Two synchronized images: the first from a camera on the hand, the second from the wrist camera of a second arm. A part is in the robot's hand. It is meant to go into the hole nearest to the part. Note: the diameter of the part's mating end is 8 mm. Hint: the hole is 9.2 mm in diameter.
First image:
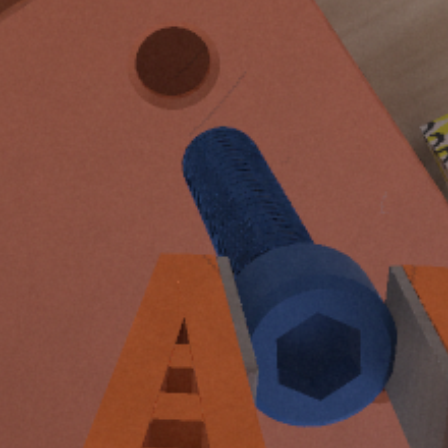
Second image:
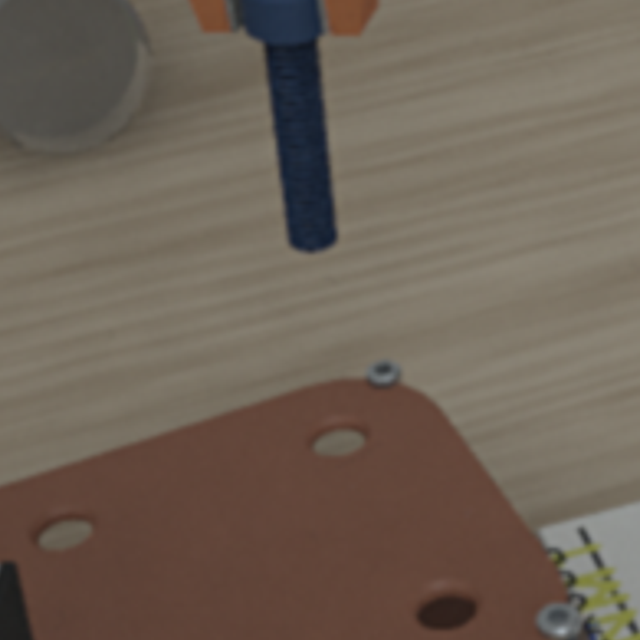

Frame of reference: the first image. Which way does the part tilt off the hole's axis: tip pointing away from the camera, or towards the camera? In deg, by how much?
towards, 1.7 degrees
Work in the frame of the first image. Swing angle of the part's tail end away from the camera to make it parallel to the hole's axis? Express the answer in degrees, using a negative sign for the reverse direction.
-1.7
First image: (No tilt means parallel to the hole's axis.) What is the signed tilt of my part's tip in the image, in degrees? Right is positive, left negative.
-4.1°
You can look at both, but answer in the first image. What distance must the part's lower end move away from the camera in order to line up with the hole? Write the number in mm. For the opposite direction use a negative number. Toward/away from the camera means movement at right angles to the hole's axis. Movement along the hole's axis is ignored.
0
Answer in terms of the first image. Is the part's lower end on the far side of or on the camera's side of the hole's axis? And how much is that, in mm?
0 mm
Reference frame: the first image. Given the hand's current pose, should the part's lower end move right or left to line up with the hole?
left
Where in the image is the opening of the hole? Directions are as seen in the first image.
(173, 65)
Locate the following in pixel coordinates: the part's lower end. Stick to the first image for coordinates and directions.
(220, 162)
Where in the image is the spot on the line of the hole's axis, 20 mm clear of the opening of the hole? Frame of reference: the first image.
(187, 119)
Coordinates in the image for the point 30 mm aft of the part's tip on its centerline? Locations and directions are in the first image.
(289, 298)
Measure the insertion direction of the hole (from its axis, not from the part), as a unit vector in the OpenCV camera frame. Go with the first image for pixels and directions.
[-0.02, -0.24, 0.97]
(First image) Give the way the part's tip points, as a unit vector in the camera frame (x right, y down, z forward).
[-0.09, -0.24, 0.97]
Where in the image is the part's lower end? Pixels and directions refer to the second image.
(312, 240)
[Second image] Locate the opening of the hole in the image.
(337, 435)
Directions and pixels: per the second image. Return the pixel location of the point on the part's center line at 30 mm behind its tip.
(291, 48)
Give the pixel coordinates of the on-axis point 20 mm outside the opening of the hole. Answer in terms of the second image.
(317, 333)
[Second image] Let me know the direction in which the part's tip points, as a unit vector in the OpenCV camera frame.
[0.01, 0.68, 0.73]
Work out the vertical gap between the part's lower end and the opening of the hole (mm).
36 mm
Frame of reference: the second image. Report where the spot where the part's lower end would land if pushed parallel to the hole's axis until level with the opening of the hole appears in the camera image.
(349, 432)
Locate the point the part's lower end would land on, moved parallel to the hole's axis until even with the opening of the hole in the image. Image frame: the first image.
(189, 58)
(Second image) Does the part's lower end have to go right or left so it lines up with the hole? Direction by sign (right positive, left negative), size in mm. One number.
-2
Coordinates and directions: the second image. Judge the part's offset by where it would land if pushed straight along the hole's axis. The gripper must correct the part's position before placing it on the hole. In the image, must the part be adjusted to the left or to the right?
To the left
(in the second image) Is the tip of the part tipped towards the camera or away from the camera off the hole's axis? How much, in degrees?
away, 2.1 degrees
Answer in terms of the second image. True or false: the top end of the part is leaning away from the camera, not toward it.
False
